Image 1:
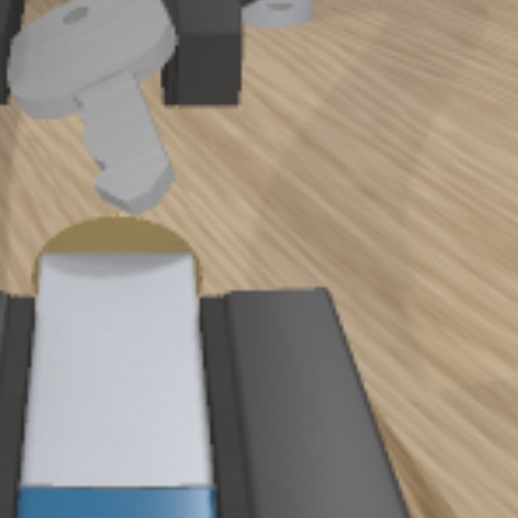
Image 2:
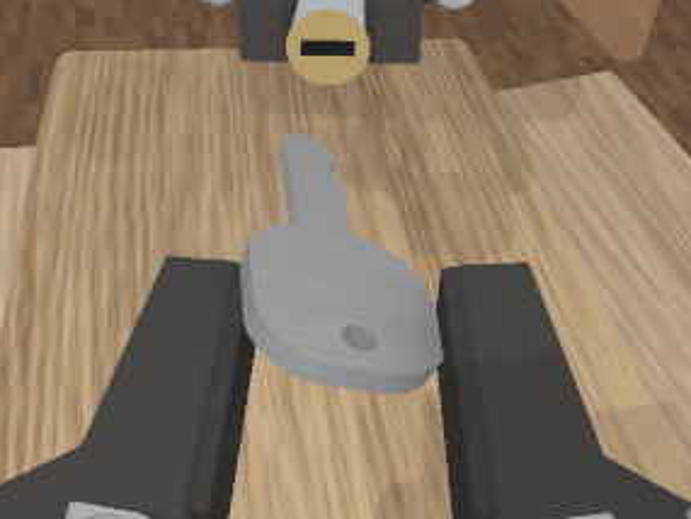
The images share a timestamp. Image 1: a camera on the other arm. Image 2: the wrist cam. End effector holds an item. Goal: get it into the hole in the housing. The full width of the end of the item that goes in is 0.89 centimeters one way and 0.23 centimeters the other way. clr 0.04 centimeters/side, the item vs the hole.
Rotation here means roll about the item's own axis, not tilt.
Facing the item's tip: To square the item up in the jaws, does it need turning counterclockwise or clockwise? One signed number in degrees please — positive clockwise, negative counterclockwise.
24
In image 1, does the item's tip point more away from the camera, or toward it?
Toward
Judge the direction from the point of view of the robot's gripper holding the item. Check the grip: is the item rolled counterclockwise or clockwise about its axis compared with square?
Clockwise
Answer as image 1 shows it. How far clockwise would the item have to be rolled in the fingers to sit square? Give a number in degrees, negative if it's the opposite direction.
24
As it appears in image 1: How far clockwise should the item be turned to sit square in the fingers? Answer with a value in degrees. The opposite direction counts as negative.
24
